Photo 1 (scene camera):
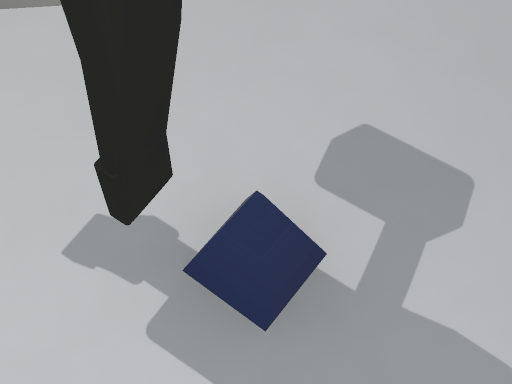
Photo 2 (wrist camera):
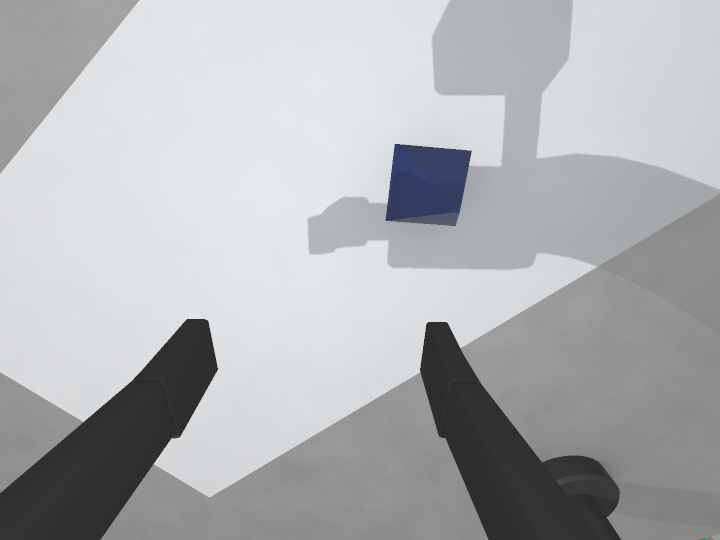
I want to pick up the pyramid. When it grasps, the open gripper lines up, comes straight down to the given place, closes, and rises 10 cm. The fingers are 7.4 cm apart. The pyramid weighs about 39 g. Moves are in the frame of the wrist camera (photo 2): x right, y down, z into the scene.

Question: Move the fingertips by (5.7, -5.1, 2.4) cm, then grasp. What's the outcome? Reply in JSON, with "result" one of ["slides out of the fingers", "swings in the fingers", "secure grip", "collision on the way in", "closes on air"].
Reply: {"result": "closes on air"}
